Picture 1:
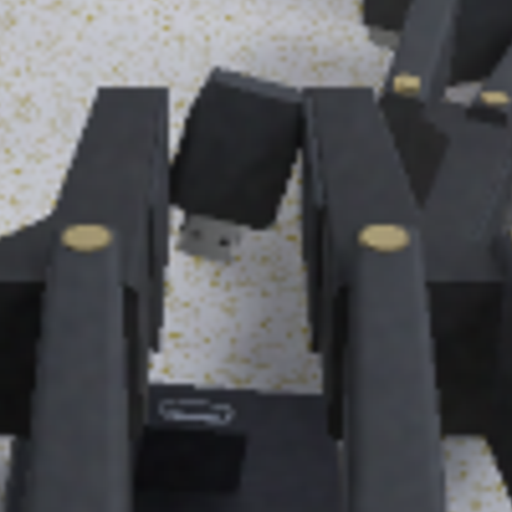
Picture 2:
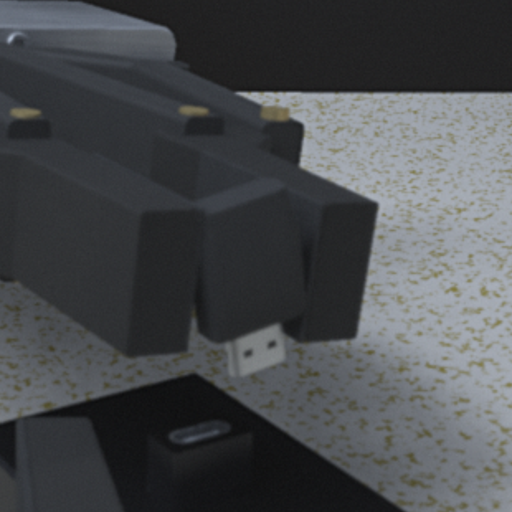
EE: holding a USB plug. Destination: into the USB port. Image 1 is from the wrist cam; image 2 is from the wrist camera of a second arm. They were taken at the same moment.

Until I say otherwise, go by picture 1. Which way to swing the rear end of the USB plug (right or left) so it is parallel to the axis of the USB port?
Left

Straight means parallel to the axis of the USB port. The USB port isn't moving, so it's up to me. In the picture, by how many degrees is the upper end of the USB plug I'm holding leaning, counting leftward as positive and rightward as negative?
-9°

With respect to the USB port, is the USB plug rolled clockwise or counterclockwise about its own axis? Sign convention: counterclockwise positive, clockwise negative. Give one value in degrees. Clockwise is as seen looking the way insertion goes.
-3

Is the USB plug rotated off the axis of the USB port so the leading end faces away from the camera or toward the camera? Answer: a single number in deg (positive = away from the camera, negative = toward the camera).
-1

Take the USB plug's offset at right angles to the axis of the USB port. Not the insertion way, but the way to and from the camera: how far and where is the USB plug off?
13.3 mm too far from the camera
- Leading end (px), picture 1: (203, 255)
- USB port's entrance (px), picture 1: (195, 411)
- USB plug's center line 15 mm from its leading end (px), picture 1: (235, 156)
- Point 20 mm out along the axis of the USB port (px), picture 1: (215, 281)
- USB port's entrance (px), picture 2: (200, 432)
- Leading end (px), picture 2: (257, 366)
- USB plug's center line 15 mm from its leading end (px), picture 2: (245, 267)
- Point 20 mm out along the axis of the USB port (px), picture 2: (200, 307)
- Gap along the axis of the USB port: 15.8 mm
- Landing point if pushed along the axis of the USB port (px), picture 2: (255, 469)
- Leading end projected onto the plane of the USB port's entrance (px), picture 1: (189, 353)
